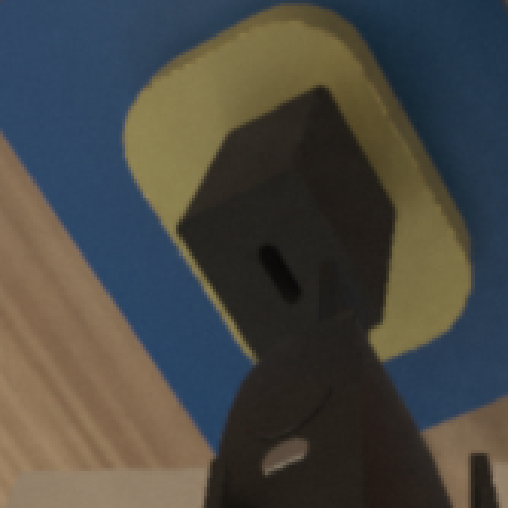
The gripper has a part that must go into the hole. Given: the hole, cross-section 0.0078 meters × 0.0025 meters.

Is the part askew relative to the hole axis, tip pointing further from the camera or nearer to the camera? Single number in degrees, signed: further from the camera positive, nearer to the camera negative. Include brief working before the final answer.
If it were straight, the part would be seen about 27° from end-on
It's seen about 25° from end-on
Its tail end leans 27 - 25 = 2° nearer to the camera, so its tip points further from the camera
Answer: 2
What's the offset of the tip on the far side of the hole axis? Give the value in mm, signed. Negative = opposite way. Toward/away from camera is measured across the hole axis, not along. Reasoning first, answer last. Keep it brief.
Tip at [343, 291], hole at [280, 274]
Gap along the axis ≈ 15.2 mm
Pushed straight in, it lands at [356, 228]
Its miss has a component of 64.1 px nearer to the camera
Scale that way ≈ 8.31 px/mm
Offset = 64.1 / 8.31 = 7.7 mm
Answer: -7.7
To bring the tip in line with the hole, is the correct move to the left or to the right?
left
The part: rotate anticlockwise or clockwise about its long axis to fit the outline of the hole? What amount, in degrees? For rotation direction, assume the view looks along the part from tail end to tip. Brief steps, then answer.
Across its tip, its midline runs from [333, 296] to [354, 286]
Matched to the hole, that would run from [333, 296] to [354, 285]
So it's rolled about 2° clockwise
Answer: 2° anticlockwise
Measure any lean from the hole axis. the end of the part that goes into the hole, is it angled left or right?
left
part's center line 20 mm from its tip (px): [346, 396]
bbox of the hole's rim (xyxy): [257, 244, 303, 303]
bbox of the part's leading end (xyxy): [319, 257, 367, 323]
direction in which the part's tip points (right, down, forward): [0.01, -0.35, 0.94]
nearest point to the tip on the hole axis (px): [259, 341]
